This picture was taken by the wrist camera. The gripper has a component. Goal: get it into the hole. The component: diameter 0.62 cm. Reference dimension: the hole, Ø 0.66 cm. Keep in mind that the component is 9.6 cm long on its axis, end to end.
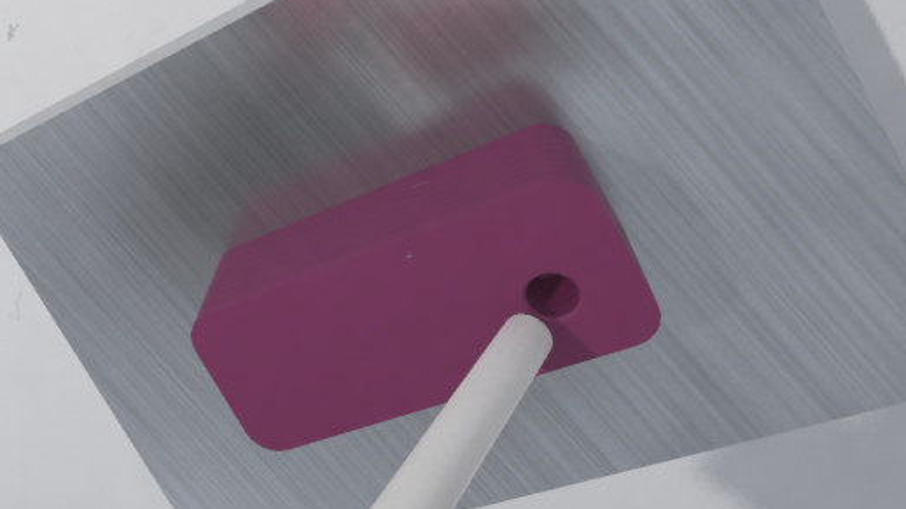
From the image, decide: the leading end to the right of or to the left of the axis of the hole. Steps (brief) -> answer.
Leading end at (527, 335), hole at (552, 297)
Gap along the axis ≈ 2.5 mm
Pushed straight in, it lands at (525, 325)
Its miss has a component of 32.8 px to the left
Scale that way ≈ 7.97 px/mm
Offset = 32.8 / 7.97 = 4.1 mm
Final answer: Left
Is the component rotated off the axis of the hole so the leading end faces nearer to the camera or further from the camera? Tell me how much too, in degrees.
Further, 8°
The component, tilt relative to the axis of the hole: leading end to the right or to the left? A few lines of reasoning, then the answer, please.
Leading end at (527, 335)
30 mm back along its center line: (442, 463)
If it were straight, that would be at (561, 505)
The difference has a component of 109.6 px to the left
At about 10.01 px/mm, that's 109.6 / 10.01 = 10.9 mm
Its tail end leans asin(10.9 / 30) = 21° that way, so its leading end points to the right
Final answer: Right
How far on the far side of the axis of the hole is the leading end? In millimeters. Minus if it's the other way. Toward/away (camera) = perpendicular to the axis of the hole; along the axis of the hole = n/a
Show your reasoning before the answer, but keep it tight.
Leading end at (527, 335), hole at (552, 297)
Gap along the axis ≈ 2.5 mm
Pushed straight in, it lands at (525, 325)
Its miss has a component of 25.8 px further from the camera
Scale that way ≈ 6.68 px/mm
Offset = 25.8 / 6.68 = 3.9 mm
Final answer: +3.9
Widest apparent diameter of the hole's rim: 54 px
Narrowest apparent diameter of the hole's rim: 43 px
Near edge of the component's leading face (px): (524, 314)
